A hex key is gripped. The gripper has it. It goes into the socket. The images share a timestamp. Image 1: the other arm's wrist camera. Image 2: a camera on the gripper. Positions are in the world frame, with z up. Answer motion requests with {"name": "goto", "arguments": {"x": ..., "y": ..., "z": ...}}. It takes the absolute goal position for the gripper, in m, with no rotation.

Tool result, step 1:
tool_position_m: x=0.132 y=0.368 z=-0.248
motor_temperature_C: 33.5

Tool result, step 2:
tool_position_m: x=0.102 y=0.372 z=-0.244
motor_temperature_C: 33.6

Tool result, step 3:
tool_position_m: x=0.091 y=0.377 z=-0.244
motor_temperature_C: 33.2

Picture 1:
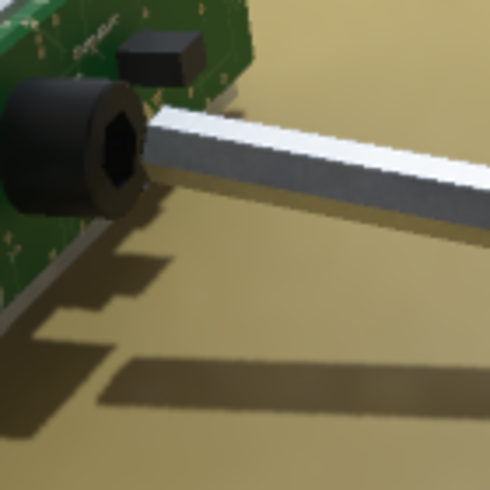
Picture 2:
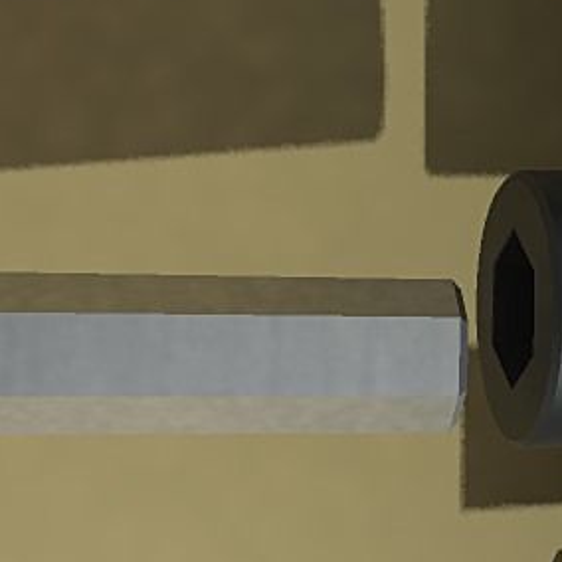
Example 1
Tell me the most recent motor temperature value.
33.2 C
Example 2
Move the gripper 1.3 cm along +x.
{"name": "goto", "arguments": {"x": 0.104, "y": 0.377, "z": -0.244}}
